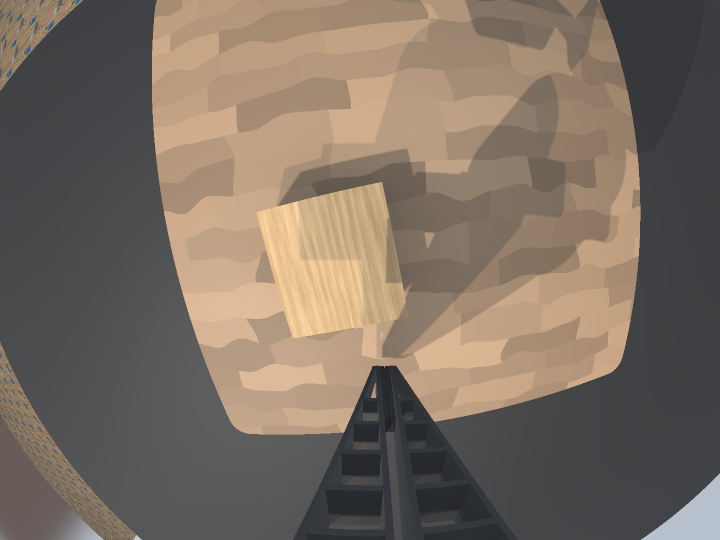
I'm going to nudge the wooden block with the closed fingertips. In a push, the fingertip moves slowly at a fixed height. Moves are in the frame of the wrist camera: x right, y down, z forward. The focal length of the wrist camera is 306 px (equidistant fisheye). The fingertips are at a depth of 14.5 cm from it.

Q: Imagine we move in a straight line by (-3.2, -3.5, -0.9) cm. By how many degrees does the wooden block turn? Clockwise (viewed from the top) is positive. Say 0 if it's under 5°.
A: 19
